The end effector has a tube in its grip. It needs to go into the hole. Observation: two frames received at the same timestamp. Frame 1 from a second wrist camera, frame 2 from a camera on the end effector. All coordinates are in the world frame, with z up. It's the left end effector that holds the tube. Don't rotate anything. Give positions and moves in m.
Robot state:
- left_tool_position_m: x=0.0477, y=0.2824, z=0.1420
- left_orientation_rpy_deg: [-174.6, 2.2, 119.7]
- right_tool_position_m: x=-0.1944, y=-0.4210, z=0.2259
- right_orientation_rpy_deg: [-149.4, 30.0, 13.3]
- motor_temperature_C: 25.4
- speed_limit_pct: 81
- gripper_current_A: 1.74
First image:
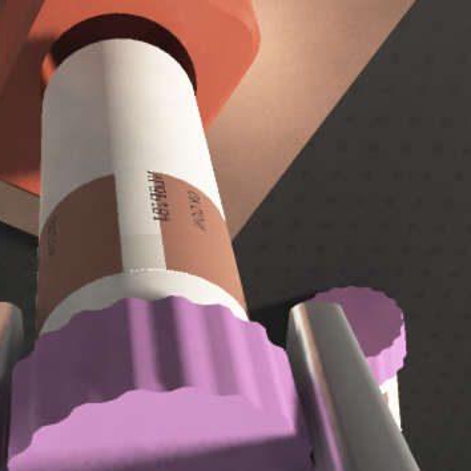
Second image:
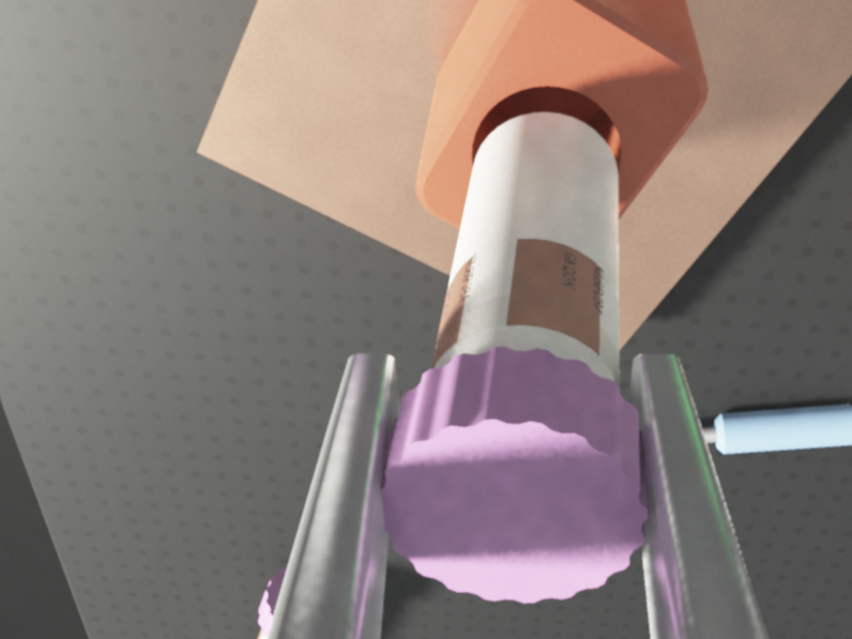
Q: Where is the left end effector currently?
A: x=0.0477, y=0.2824, z=0.1420

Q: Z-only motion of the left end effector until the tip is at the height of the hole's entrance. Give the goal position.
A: x=0.0477, y=0.2824, z=0.1337
